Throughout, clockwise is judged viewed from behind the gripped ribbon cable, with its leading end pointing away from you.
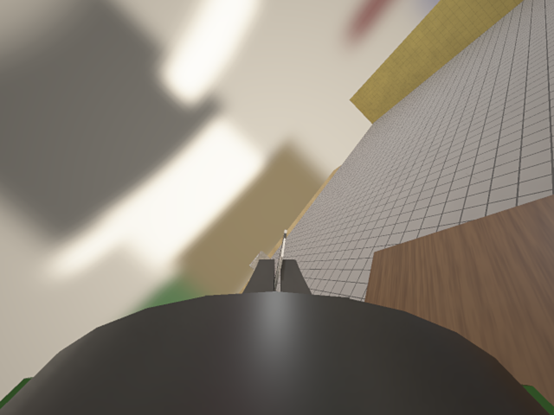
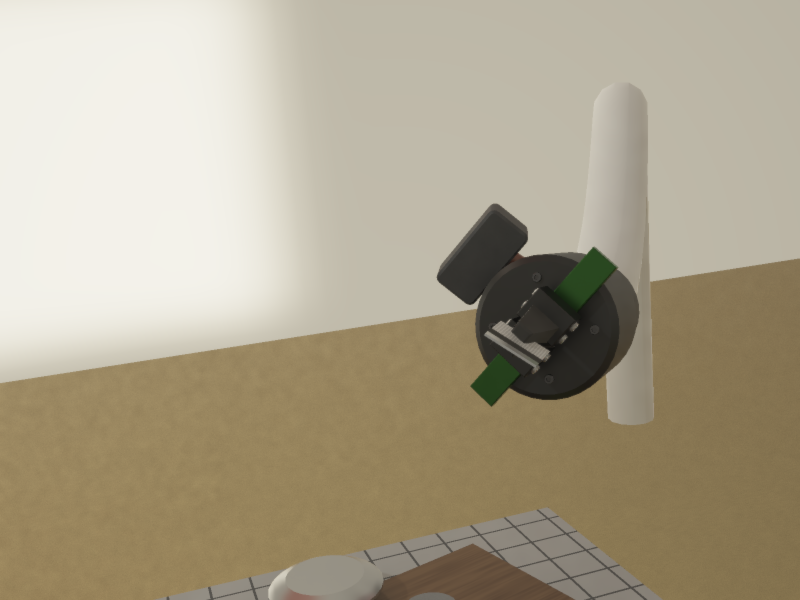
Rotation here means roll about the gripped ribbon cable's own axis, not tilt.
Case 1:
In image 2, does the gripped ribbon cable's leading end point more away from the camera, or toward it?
Toward
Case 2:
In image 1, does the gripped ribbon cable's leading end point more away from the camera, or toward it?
Away
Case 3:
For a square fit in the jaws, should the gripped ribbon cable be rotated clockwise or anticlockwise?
Anticlockwise
